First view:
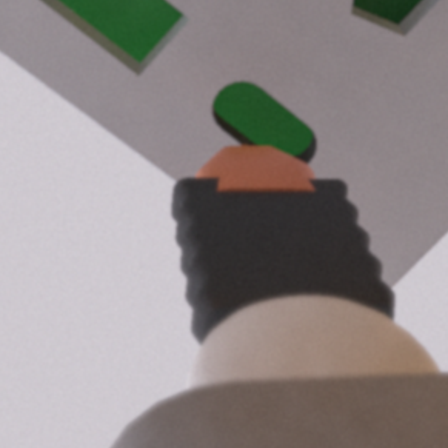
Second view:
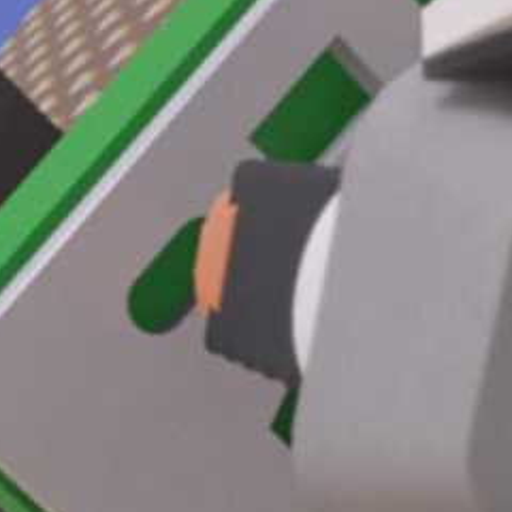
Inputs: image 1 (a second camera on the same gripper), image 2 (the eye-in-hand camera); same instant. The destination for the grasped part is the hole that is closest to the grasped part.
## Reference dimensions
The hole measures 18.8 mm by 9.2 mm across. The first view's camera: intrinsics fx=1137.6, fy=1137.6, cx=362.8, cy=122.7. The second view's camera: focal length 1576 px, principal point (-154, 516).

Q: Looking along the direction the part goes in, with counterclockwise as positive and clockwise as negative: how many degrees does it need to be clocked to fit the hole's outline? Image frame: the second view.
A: -36°

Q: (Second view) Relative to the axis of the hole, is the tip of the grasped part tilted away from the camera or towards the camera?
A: Away

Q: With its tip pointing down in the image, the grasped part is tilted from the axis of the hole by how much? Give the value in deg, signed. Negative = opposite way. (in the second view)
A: -5

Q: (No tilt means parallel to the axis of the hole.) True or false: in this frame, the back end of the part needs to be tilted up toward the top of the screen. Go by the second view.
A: True

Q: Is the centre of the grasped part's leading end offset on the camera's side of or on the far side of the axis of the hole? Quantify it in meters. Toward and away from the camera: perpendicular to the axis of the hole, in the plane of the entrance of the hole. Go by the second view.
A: 0.0002 m to the camera's side
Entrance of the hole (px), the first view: (265, 127)
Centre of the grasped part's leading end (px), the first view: (247, 158)
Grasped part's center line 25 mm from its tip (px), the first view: (277, 254)
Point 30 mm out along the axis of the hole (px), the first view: (281, 215)
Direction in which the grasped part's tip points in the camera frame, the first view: [-0.24, -0.46, 0.86]
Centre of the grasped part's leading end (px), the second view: (214, 251)
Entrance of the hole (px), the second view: (180, 275)
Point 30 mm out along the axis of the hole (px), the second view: (281, 278)
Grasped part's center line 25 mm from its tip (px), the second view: (286, 270)
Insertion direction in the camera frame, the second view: [-0.20, -0.16, 0.97]
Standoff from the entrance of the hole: 0.0111 m
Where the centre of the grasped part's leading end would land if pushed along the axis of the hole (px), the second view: (180, 251)
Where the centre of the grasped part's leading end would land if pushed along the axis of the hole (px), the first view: (243, 129)
